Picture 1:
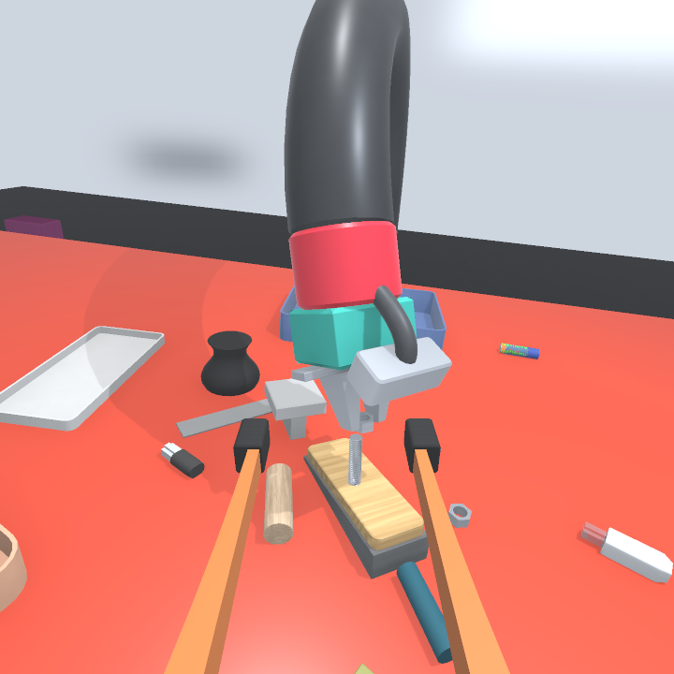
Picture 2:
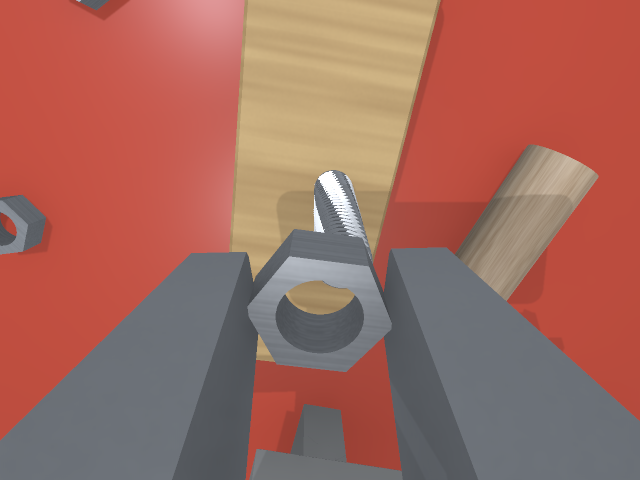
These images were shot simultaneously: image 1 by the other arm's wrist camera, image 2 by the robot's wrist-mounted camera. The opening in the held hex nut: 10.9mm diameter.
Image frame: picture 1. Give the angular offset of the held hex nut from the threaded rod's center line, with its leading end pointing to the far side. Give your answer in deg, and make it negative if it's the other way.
1
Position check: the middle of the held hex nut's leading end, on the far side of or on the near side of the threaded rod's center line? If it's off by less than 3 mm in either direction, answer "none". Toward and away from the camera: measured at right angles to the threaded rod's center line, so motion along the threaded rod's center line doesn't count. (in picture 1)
none
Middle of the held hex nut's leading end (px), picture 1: x=361, y=427
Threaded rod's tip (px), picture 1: x=356, y=437
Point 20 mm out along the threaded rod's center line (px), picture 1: x=356, y=412
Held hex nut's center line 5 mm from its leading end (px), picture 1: x=362, y=421
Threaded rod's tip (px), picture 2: x=343, y=264
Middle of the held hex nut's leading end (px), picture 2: x=320, y=283
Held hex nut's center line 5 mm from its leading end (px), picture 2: x=319, y=302
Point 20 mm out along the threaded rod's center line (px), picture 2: x=355, y=351
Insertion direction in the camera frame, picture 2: [-0.01, -0.44, 0.90]
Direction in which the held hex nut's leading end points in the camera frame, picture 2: [0.01, -0.41, 0.91]
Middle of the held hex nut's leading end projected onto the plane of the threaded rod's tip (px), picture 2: x=319, y=257
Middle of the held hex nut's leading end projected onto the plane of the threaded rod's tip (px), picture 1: x=361, y=436
